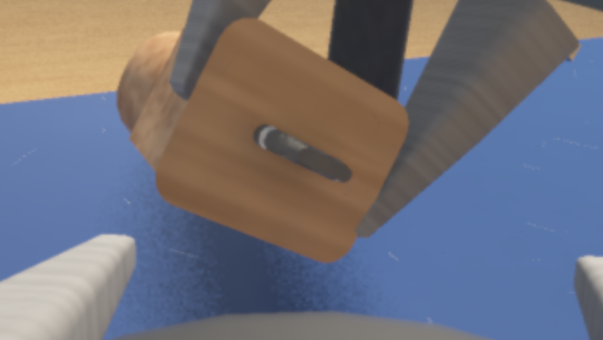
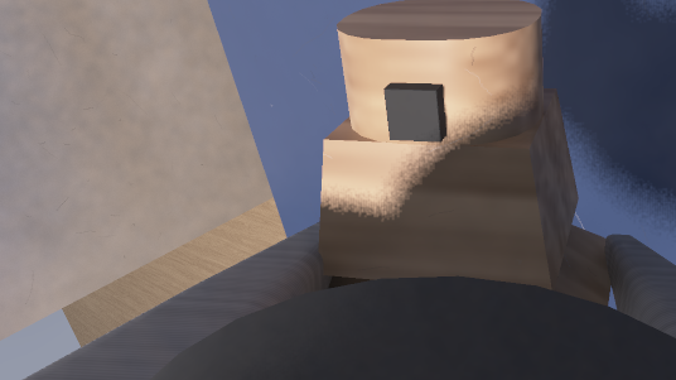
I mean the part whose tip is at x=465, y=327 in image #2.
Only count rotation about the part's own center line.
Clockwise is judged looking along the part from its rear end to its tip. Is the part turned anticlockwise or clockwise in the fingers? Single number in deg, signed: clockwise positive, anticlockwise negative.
12.2
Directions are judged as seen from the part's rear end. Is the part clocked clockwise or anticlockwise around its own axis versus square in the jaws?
Clockwise
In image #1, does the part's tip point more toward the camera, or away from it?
Toward
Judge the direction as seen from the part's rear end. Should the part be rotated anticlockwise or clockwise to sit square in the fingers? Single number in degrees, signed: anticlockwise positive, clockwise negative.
12.2
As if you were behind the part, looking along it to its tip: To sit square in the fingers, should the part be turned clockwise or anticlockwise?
Anticlockwise
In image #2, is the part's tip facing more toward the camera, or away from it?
Away
